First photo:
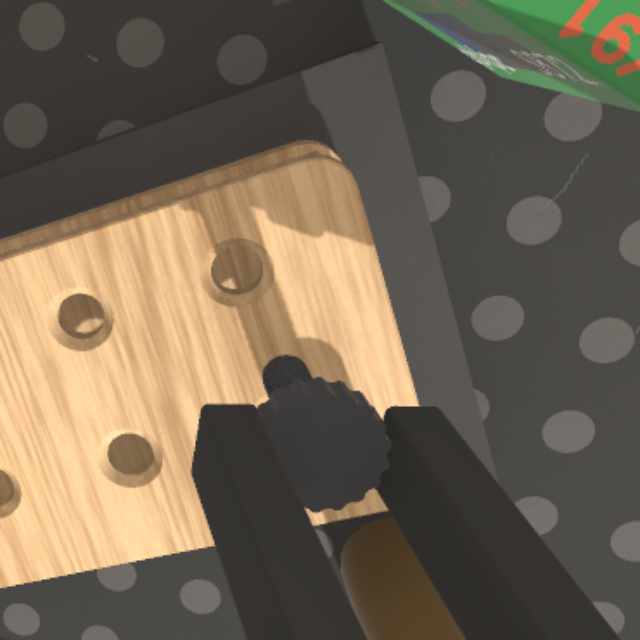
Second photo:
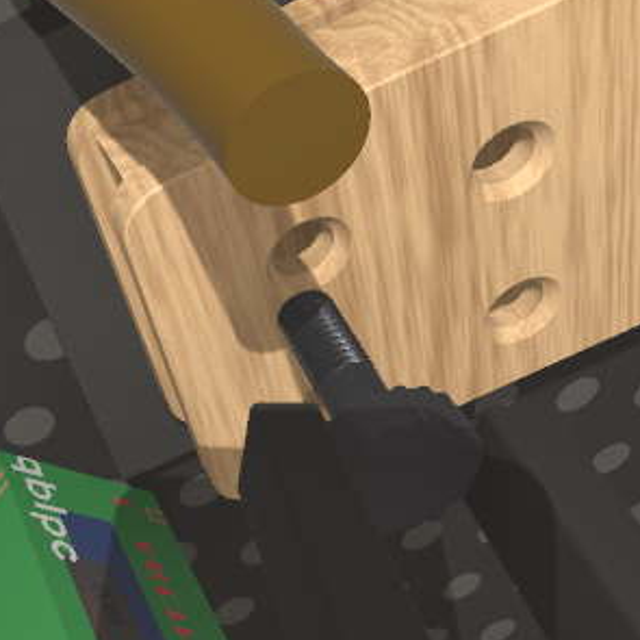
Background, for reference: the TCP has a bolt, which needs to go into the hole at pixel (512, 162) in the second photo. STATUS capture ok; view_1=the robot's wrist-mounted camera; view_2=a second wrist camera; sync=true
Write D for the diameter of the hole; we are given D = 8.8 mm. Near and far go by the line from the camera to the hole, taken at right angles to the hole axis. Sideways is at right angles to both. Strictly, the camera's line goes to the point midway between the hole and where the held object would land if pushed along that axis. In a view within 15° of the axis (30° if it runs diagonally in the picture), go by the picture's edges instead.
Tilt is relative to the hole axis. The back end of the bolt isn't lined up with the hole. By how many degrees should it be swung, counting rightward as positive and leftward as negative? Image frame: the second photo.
+4°
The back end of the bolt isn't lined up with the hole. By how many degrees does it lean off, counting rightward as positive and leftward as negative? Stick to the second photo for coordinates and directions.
-4°
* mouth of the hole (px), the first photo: (129, 458)
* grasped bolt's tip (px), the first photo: (284, 375)
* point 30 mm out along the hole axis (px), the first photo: (113, 539)
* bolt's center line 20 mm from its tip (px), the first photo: (306, 421)
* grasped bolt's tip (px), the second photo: (304, 311)
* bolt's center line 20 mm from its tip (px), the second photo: (363, 411)
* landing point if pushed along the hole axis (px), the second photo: (302, 309)
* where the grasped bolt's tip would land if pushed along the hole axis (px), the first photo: (284, 374)
